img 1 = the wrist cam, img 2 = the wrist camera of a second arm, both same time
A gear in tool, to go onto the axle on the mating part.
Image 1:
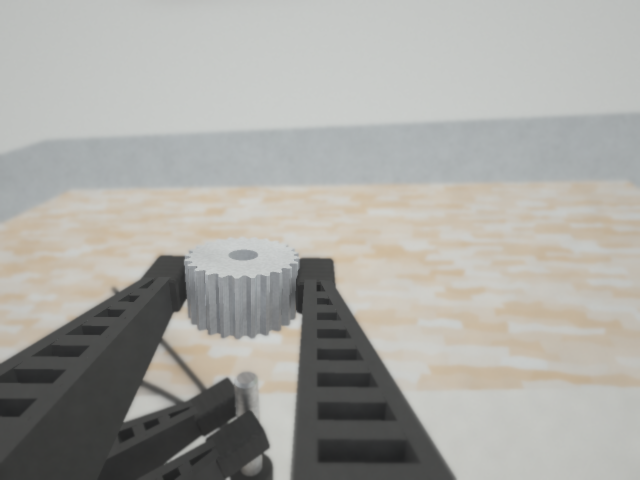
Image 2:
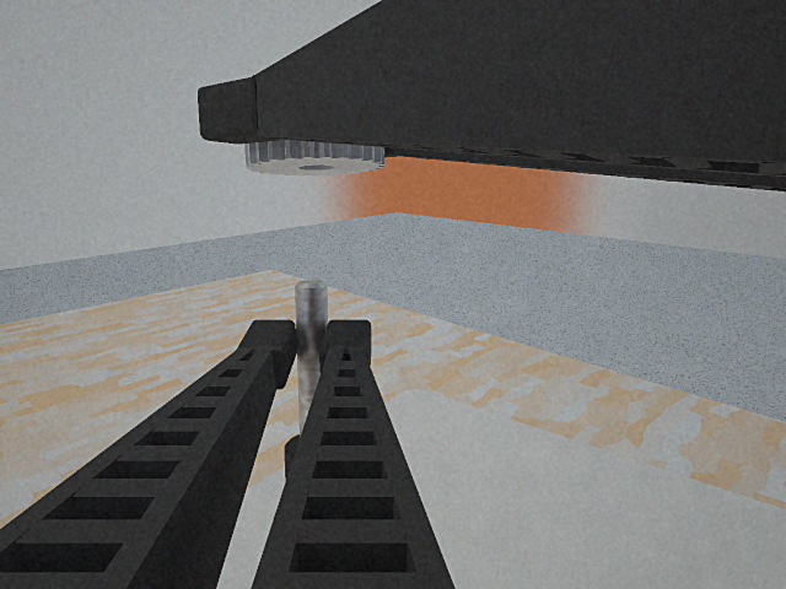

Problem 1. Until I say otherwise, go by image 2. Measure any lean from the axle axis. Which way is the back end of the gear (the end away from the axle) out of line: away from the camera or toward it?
Away from the camera
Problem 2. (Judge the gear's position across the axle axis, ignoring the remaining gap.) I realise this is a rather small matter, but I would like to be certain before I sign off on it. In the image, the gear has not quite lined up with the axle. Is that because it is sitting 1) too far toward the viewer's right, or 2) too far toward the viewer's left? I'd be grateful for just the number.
1
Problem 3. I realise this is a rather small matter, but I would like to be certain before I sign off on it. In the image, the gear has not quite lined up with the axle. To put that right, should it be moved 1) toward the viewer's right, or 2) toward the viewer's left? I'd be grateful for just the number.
2
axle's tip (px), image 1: (245, 377)
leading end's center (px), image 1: (244, 309)
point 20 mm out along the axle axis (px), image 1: (242, 318)
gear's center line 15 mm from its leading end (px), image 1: (243, 256)
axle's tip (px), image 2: (310, 281)
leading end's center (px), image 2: (316, 167)
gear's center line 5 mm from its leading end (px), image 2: (315, 142)
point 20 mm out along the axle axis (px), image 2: (308, 186)
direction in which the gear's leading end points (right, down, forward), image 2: [0.03, 0.99, 0.12]
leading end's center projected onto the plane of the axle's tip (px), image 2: (319, 281)
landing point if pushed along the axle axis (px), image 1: (248, 381)
